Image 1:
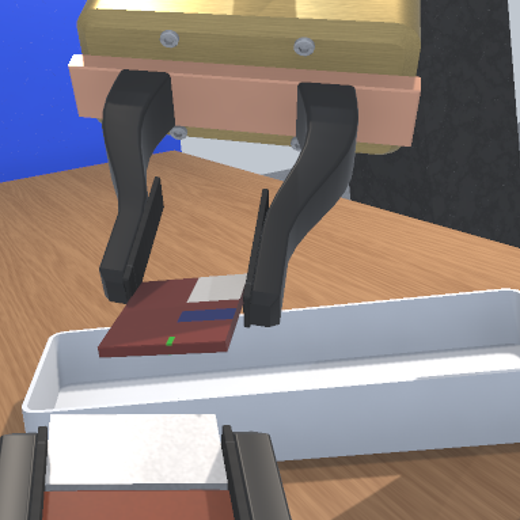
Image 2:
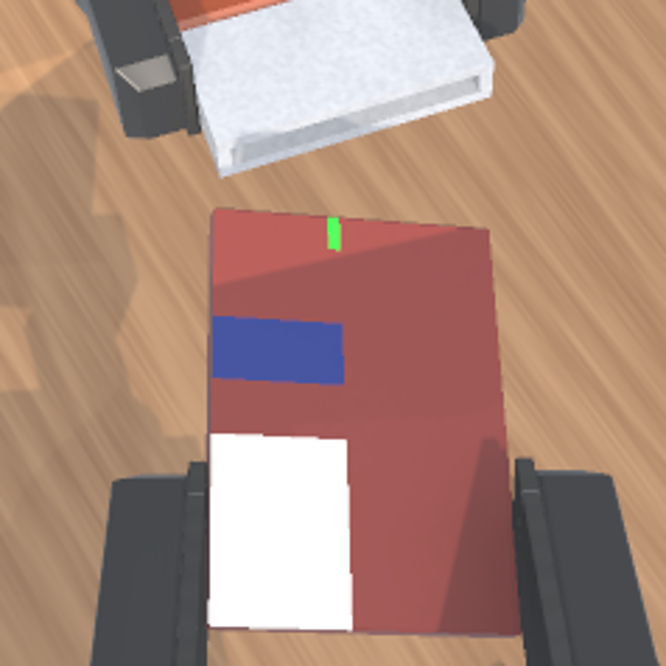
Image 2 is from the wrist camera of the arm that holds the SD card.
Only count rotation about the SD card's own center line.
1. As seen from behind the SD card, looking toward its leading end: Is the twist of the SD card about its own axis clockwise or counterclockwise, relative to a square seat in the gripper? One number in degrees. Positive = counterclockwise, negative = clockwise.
-14

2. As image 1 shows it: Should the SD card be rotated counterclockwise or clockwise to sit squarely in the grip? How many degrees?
clockwise, 14°
